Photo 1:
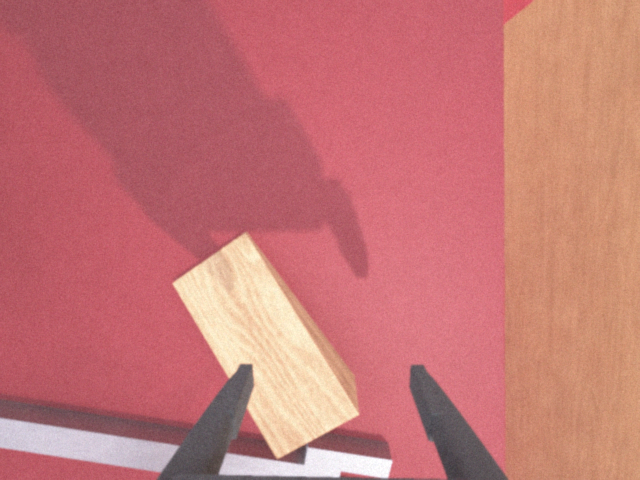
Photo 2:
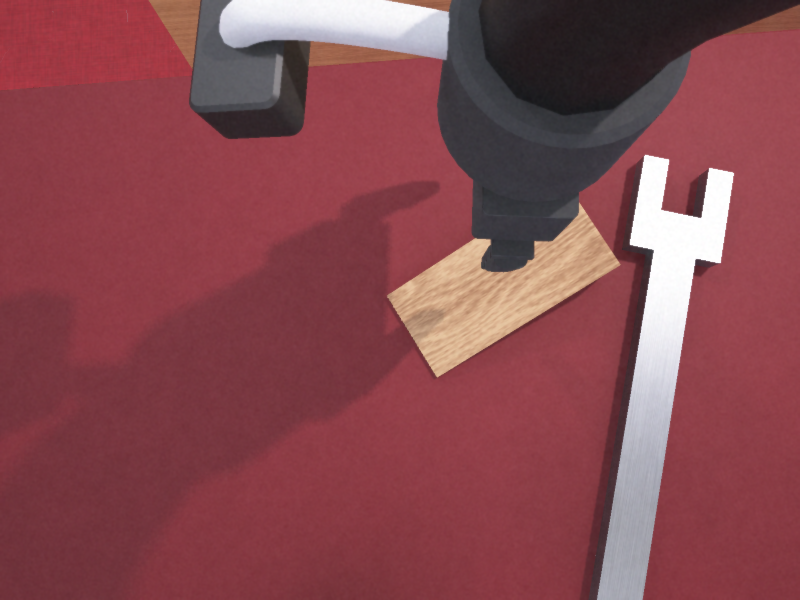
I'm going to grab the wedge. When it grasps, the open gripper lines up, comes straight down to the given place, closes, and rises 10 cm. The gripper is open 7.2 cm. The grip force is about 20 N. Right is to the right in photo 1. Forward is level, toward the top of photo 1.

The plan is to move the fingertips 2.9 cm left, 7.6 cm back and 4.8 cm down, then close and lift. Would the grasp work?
No
